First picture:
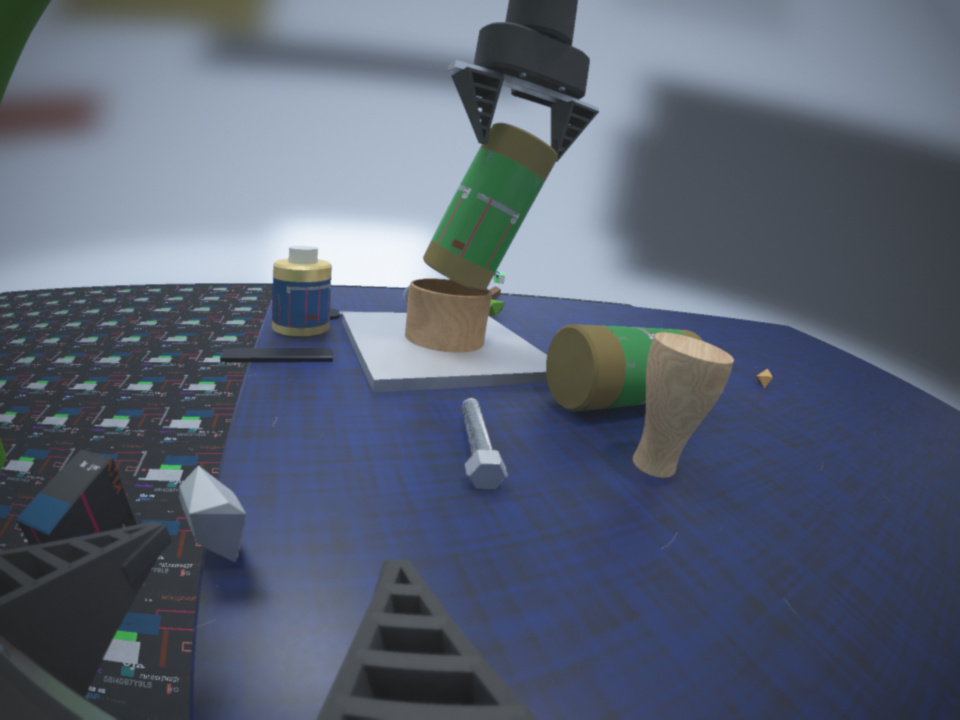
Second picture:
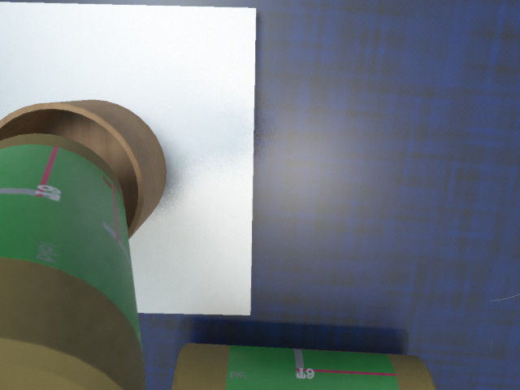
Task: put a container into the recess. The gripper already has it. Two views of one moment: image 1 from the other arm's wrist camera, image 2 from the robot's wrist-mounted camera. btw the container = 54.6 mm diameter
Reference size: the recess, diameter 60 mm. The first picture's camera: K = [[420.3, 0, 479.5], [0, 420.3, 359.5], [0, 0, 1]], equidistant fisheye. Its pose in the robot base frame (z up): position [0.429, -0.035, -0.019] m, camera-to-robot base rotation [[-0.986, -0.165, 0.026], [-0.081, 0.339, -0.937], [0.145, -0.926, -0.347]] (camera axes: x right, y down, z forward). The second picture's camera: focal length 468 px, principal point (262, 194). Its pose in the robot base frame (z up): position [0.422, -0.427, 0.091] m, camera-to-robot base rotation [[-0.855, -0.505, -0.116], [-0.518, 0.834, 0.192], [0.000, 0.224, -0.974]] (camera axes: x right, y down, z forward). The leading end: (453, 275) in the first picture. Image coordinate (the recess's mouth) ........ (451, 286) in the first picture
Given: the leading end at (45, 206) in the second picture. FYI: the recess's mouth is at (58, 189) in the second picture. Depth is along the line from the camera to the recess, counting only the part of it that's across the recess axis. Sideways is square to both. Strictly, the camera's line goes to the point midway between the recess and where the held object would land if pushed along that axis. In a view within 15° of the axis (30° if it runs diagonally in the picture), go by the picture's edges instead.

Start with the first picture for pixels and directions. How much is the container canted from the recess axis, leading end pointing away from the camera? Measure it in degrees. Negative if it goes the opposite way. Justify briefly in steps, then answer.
If it were straight, the container would be seen about 81° from end-on
It's seen about 82° from end-on
Its back end leans 82 - 81 = 1° further from the camera, so its leading end points nearer to the camera
So: -1
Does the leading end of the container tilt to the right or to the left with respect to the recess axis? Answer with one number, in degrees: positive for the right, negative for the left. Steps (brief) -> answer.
Leading end at (453, 275)
50 mm back along its center line: (484, 216)
If it were straight, that would be at (462, 210)
The difference has a component of 22.3 px to the right
At about 1.35 px/mm, that's 22.3 / 1.35 = 16.5 mm
Its back end leans asin(16.5 / 50) = 19° that way, so its leading end points to the left
So: -19
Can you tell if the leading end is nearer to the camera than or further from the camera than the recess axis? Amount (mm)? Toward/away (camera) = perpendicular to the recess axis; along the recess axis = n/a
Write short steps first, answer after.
The first picture: leading end at (453, 275), recess at (451, 286)
The second picture: leading end at (45, 206), recess at (58, 189)
Let g be the gap along the axis, d the offset away from the first picture's camera, and s the offset to the right in the first picture
s ≈ 0.6 mm
In the first picture it looks 8.8 mm out along the axis: 0.98 g + 0.19 d = 8.8
In the second picture it looks 7.1 mm out along the axis: 0.44 g - 0.69 d - 0.57 s = 7.1
Solving: g = 9.9 mm, d = -4.5 mm
So: 4.5 mm nearer
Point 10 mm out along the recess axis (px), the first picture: (452, 274)
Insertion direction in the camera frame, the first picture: [-0.15, 0.93, 0.35]
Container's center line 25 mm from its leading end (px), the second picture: (36, 235)
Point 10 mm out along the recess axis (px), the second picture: (47, 195)
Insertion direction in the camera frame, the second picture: [0.00, -0.22, 0.97]
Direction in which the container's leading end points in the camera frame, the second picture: [-0.31, -0.33, 0.89]
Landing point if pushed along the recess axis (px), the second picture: (56, 200)
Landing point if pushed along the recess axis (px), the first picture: (451, 287)
